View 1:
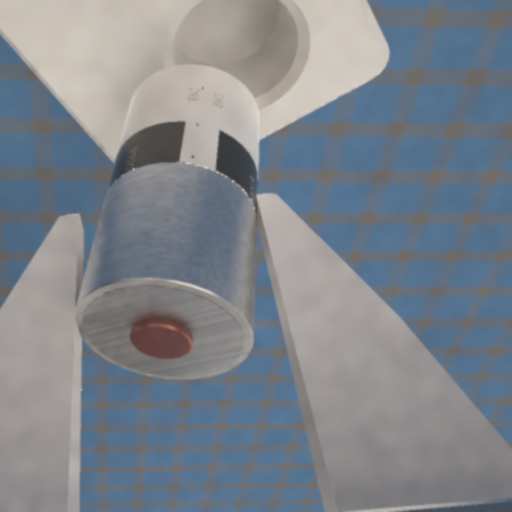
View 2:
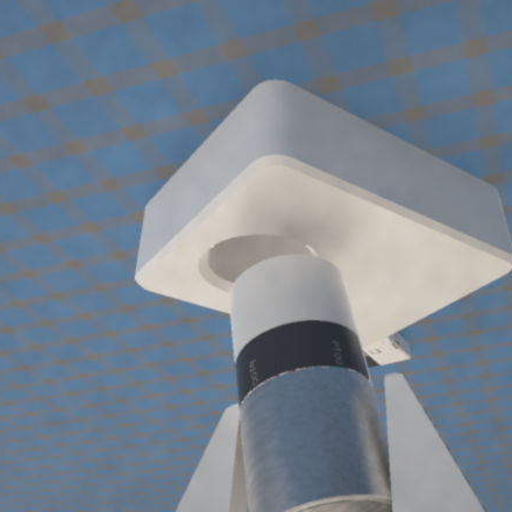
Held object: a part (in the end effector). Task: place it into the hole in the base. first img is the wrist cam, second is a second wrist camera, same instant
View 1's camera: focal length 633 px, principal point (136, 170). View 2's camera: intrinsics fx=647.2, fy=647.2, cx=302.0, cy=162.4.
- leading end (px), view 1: (193, 117)
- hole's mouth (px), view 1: (236, 53)
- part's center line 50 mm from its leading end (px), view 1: (161, 335)
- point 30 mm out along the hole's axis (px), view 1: (264, 132)
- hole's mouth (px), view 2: (260, 268)
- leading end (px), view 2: (287, 292)
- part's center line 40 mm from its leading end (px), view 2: (319, 472)
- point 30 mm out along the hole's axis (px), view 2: (258, 389)
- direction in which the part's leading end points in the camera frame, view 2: [-0.16, -0.64, 0.75]
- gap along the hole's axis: 12.4 mm
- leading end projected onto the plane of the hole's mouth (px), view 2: (286, 244)
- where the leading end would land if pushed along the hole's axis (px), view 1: (187, 87)
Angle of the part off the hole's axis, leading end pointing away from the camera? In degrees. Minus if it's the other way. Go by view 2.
11
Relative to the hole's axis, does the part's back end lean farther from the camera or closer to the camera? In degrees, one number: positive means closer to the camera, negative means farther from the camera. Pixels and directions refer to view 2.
11
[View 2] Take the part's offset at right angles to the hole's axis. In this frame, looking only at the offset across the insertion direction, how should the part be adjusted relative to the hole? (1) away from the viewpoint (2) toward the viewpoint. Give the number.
1
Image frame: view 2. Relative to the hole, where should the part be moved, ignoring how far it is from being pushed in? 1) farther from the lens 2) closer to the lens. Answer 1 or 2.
1
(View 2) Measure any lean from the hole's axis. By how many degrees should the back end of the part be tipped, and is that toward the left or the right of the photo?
7°, toward the left.
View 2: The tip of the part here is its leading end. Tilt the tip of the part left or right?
Right
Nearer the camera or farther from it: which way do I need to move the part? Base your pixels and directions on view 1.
Nearer the camera.
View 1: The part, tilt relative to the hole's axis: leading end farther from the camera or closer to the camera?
closer
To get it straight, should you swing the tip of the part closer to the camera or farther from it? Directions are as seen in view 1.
farther
